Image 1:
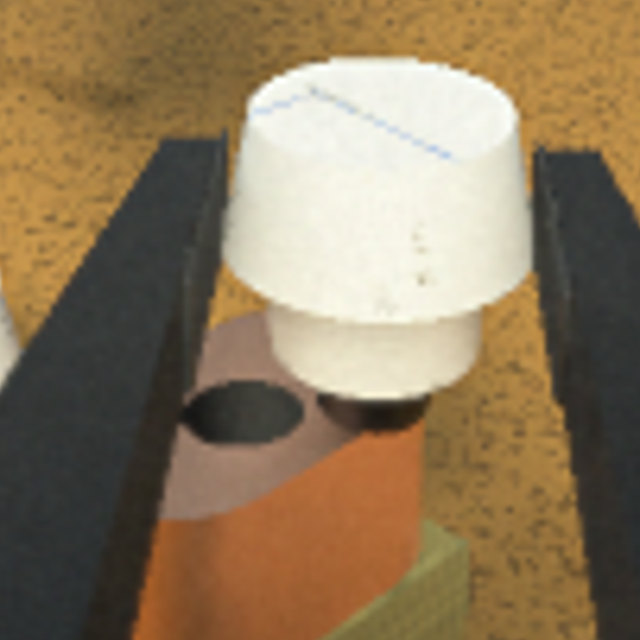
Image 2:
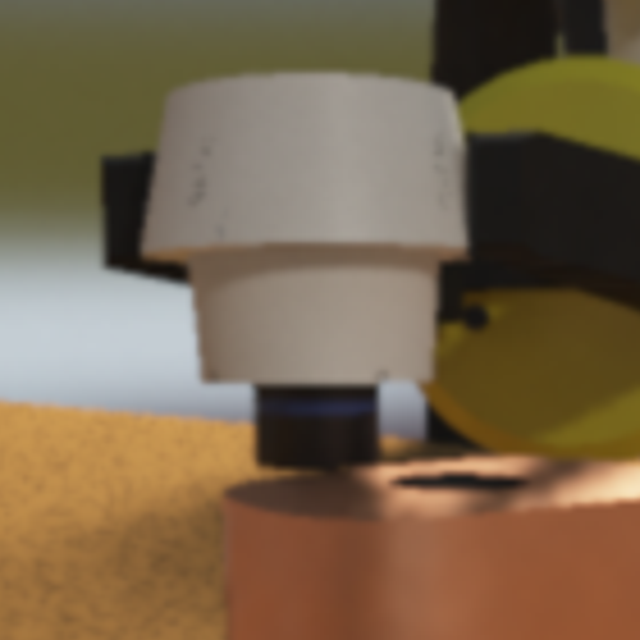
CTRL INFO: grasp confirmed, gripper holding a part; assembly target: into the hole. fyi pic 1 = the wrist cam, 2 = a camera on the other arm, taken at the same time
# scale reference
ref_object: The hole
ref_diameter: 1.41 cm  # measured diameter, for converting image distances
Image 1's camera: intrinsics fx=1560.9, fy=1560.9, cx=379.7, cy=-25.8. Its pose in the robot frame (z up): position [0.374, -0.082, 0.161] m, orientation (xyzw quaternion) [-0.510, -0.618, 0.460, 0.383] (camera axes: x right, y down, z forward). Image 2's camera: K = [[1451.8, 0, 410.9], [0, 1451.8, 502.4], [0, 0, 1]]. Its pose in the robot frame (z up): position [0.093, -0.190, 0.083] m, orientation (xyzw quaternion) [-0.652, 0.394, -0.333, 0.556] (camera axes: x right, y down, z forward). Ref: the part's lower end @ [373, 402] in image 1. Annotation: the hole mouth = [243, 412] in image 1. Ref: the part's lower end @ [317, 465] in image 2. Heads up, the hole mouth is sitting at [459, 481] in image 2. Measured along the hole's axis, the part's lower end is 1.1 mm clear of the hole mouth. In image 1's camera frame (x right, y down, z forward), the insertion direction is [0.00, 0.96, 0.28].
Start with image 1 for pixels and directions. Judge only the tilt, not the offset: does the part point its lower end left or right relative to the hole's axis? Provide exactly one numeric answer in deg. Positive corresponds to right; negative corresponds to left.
-1

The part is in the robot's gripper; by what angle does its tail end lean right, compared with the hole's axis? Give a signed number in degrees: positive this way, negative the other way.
1

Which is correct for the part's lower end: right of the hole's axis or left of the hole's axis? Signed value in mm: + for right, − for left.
14.9

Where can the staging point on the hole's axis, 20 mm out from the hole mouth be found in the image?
[239, 254]

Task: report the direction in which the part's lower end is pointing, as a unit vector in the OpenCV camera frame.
[-0.03, 0.94, 0.33]

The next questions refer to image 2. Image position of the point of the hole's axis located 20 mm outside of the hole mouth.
[459, 279]

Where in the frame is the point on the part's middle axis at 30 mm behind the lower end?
[312, 168]

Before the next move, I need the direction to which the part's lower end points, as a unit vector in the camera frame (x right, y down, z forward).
[0.01, 0.99, 0.10]

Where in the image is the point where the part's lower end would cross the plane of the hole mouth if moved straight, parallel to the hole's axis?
[318, 476]

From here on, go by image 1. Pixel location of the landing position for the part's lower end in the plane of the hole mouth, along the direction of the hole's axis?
[373, 411]

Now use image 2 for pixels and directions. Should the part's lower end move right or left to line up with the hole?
right

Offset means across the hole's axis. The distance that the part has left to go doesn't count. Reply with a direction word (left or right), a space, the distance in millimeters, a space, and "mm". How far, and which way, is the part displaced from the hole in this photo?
left 14.3 mm
